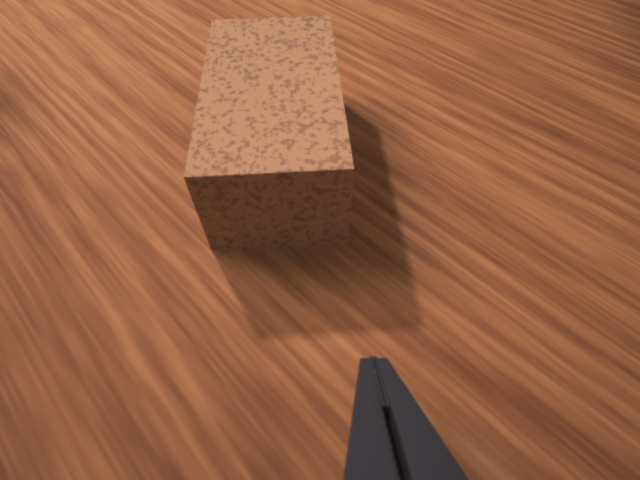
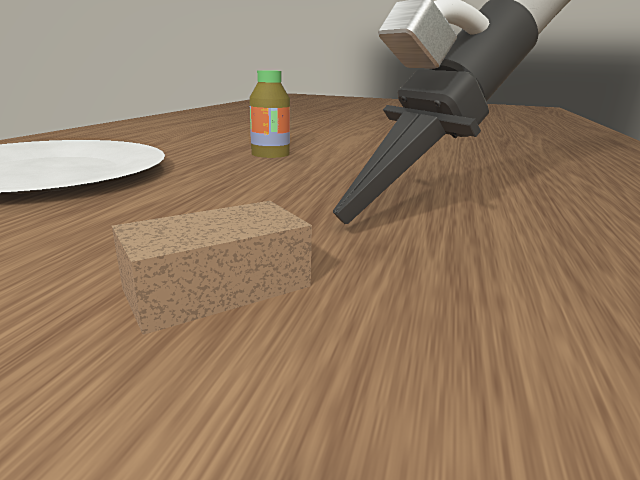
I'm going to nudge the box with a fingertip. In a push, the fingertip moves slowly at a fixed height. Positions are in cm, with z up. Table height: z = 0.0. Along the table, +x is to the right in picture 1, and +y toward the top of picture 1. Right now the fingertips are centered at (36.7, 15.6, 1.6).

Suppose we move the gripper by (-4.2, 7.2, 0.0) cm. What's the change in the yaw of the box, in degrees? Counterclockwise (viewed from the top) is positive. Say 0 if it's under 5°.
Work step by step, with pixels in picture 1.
The push goes from (372, 379) to (238, 174).
In picture 1, it goes mostly up.
The center of mass is at (275, 124). Projected to the push's height, it's at (275, 129).
The push's line passes left of the center of mass.
Pushing up, left of the center of mass, turns it clockwise.
Answer: -15
